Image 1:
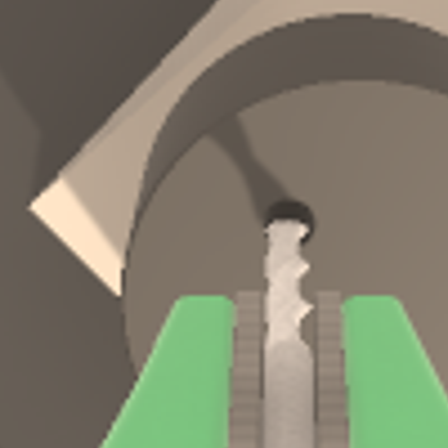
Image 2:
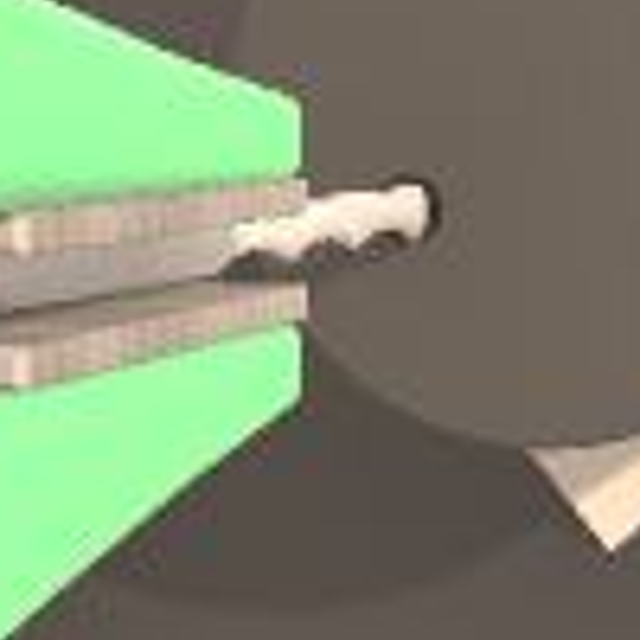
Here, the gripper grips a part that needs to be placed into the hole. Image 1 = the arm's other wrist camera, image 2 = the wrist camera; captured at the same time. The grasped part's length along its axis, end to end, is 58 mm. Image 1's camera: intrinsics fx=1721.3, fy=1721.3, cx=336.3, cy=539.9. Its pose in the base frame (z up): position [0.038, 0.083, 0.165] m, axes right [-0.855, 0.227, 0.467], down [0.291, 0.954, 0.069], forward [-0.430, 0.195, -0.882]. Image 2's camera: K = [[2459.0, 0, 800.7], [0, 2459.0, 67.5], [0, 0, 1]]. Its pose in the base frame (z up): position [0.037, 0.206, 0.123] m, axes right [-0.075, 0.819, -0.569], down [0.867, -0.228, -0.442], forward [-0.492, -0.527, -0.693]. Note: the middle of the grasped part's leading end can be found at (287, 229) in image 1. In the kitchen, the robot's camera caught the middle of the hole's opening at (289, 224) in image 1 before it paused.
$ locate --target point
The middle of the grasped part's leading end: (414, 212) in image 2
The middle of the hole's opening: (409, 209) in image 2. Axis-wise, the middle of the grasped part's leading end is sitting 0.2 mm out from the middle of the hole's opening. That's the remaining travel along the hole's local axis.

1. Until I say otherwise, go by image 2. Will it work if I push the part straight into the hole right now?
Yes. It's lined up and straight, so slide it straight in.
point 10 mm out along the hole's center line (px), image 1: (289, 260)
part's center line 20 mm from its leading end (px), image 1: (288, 305)
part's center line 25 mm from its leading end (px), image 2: (257, 234)
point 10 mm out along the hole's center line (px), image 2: (351, 218)
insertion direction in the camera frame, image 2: [0.24, 0.00, 0.97]
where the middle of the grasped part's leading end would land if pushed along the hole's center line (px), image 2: (415, 212)
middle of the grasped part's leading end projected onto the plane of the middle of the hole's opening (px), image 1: (287, 228)
